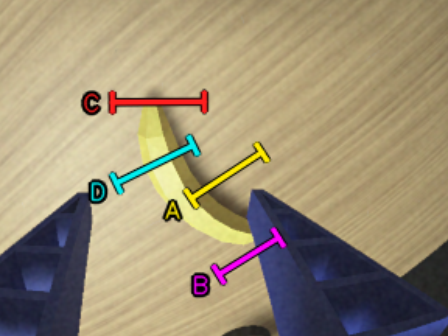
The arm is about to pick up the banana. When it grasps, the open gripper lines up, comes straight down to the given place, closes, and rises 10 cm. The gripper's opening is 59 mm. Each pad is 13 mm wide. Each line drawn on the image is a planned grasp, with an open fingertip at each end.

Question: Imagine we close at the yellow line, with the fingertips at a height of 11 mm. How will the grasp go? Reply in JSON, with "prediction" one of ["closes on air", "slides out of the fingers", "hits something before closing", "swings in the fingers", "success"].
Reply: {"prediction": "hits something before closing"}
